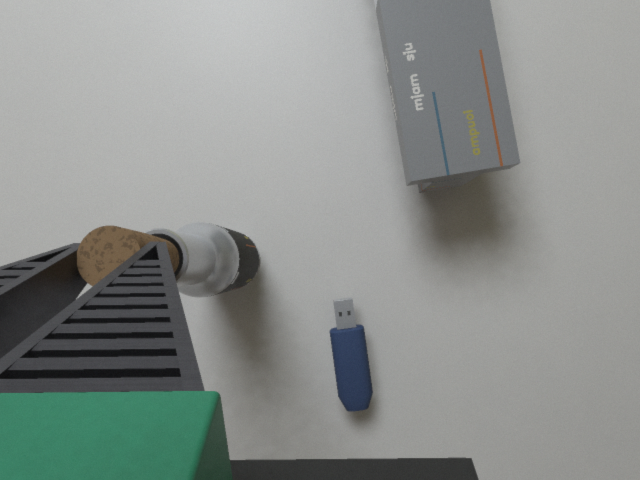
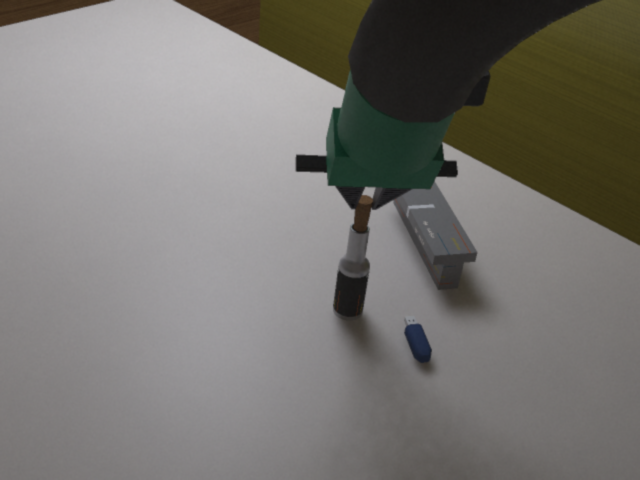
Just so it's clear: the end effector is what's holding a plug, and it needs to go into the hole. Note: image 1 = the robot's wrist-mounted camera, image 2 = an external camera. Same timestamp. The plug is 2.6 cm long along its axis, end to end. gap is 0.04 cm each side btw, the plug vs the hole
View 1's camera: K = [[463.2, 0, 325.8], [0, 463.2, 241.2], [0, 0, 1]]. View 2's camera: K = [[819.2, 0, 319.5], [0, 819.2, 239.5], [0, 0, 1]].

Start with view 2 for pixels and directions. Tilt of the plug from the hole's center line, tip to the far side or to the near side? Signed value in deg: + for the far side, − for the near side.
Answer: 0

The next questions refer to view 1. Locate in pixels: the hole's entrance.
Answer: (158, 258)

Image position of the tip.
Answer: (158, 259)

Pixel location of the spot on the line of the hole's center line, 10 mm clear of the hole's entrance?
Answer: (141, 258)

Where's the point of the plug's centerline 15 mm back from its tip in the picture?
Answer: (133, 258)

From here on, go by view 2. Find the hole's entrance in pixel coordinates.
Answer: (359, 227)

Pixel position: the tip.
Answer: (360, 227)

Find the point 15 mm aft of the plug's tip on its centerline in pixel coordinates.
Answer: (362, 211)

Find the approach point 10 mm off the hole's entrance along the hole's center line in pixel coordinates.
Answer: (361, 217)

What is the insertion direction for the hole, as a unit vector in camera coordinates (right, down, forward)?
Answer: [-0.09, 0.80, 0.60]

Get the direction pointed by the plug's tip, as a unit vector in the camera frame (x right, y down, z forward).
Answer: [-0.09, 0.80, 0.60]

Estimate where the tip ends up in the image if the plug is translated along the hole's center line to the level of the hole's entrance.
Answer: (360, 227)

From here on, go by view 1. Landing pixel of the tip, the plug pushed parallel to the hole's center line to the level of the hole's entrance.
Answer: (159, 259)
